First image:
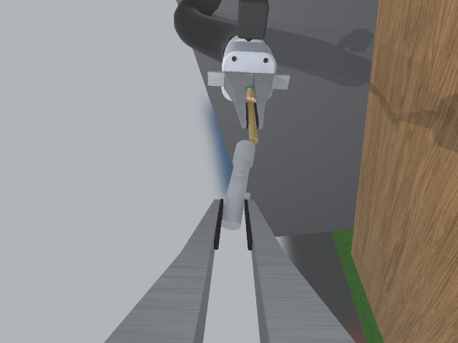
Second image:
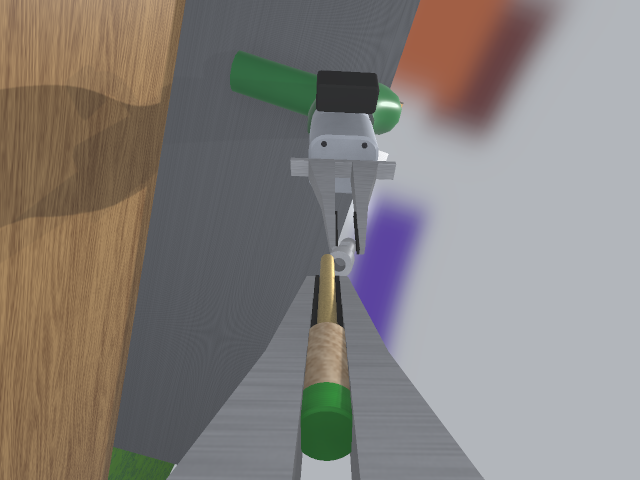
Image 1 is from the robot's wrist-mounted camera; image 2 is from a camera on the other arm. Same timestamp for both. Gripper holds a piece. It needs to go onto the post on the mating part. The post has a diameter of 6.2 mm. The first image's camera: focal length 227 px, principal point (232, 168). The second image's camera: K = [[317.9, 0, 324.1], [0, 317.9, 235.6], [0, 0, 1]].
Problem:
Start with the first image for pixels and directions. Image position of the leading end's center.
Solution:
(245, 147)

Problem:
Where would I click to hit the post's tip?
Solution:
(253, 141)

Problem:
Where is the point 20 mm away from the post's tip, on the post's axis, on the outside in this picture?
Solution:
(255, 159)

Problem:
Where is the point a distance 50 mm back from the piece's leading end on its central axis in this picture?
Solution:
(233, 209)

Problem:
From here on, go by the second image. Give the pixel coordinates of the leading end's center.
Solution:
(338, 264)

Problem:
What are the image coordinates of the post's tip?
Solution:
(327, 260)

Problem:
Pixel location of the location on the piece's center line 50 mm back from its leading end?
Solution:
(347, 248)

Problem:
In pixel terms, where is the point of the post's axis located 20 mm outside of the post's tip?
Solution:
(327, 246)

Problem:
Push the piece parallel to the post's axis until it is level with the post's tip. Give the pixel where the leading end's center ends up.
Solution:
(338, 266)

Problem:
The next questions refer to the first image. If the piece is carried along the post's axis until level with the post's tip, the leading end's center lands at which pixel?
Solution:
(245, 145)

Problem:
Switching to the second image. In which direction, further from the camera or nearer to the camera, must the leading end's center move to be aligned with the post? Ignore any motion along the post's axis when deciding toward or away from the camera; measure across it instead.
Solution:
nearer

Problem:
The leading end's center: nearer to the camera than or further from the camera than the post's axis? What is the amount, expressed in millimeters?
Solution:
further, 3.5 mm

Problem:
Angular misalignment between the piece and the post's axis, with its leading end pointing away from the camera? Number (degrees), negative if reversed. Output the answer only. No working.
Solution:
-10

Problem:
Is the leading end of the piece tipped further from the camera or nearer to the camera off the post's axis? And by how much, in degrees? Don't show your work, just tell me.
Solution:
nearer, 10°

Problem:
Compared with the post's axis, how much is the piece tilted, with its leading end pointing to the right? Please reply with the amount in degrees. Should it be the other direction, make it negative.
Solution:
-8

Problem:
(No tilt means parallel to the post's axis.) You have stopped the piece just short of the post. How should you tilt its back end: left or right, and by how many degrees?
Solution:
Left, 8°

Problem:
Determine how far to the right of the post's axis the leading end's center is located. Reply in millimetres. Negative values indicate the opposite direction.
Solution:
5.2

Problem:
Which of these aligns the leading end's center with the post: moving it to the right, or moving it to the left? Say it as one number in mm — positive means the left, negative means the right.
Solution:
5.2
